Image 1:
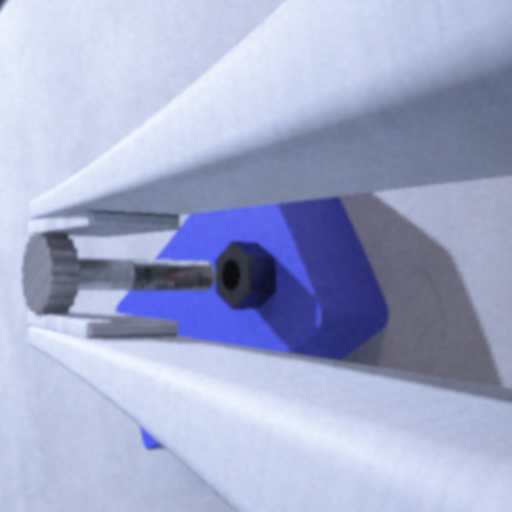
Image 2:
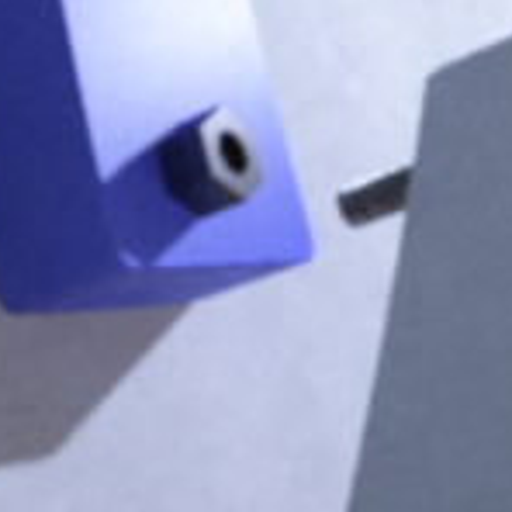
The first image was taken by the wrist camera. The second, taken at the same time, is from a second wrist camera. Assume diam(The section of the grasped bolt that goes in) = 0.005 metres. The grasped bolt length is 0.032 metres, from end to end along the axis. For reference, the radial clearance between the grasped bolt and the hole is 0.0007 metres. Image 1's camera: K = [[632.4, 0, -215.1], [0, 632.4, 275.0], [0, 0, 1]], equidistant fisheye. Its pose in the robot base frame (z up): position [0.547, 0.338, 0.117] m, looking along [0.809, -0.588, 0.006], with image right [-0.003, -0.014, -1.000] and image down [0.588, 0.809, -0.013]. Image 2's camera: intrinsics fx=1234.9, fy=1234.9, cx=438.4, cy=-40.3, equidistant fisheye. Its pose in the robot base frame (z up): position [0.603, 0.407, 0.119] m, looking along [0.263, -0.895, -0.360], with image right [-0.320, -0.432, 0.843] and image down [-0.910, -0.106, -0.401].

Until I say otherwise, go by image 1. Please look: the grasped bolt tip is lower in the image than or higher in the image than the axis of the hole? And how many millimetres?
Lower, 0.2 mm
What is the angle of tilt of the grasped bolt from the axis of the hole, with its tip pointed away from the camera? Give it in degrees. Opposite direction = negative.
0
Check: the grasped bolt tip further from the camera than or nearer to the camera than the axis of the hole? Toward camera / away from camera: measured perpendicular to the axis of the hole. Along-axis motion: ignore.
Nearer
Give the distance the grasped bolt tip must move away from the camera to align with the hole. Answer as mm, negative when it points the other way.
16.8
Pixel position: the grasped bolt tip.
(206, 276)
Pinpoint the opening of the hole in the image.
(230, 275)
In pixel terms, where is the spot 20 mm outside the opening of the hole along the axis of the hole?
(151, 273)
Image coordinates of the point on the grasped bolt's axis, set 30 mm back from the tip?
(46, 273)
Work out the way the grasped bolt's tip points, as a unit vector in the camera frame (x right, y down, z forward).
[1.00, 0.01, -0.01]
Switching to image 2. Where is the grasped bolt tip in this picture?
(348, 209)
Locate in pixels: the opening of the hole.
(233, 152)
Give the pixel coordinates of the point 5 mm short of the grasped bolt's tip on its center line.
(384, 195)
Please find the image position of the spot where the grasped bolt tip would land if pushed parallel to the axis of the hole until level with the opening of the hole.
(216, 258)
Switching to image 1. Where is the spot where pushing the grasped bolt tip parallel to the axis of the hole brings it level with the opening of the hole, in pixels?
(286, 277)
